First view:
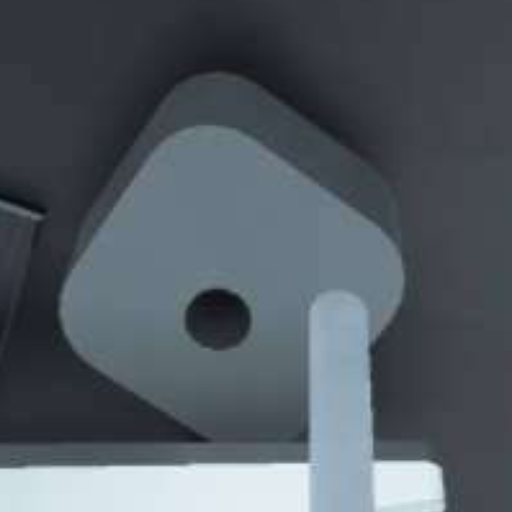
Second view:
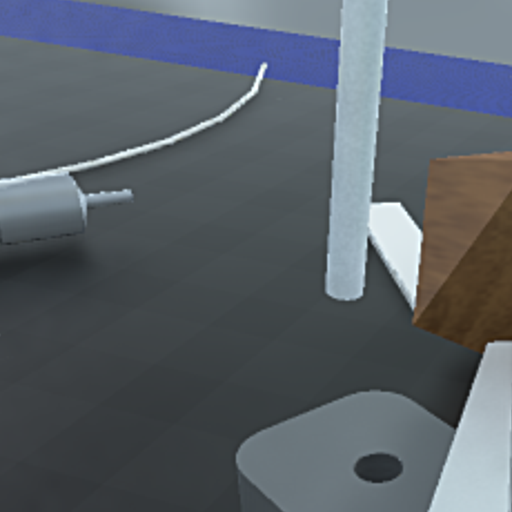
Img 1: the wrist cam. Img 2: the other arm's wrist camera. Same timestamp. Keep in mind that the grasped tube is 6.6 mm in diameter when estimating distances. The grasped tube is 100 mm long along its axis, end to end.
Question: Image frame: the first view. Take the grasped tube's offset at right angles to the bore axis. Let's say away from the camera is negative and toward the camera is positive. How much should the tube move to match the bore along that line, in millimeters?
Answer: -11.9 mm
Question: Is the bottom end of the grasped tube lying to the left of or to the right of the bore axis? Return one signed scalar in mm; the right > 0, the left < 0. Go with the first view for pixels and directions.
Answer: 14.7
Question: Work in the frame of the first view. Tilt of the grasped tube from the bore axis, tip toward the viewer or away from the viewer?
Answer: Toward
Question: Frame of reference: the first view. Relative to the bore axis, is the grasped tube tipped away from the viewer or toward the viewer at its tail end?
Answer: Away
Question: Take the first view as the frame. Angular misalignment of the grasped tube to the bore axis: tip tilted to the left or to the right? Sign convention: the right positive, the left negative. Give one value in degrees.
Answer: 0
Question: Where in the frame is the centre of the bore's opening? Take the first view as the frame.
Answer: [217, 320]
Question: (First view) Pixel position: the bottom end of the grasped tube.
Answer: [338, 315]
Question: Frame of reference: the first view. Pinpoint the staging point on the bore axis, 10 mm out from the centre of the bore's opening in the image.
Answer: [214, 350]
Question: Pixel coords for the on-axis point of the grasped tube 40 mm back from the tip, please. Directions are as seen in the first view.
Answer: [342, 502]
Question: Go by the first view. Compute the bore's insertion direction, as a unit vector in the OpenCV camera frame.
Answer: [0.01, -0.55, 0.83]
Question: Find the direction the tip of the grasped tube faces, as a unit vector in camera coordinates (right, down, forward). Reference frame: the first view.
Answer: [0.01, -0.63, 0.78]
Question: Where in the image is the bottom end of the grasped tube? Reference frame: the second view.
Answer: [344, 291]
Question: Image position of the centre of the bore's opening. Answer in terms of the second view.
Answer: [378, 466]
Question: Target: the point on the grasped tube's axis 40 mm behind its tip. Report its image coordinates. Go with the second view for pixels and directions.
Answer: [360, 62]
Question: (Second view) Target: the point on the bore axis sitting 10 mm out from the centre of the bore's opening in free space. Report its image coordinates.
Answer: [378, 420]
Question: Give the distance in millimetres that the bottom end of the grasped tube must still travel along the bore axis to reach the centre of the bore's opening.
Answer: 25.9 mm
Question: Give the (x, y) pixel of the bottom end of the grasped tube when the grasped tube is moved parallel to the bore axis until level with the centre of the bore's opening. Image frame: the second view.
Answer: [347, 410]
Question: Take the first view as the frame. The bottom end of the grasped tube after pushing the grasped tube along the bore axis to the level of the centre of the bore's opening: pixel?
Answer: [336, 238]
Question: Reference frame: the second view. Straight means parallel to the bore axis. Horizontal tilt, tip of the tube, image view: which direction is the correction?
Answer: Right
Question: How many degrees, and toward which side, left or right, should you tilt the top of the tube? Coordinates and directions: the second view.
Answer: 5 degrees, left
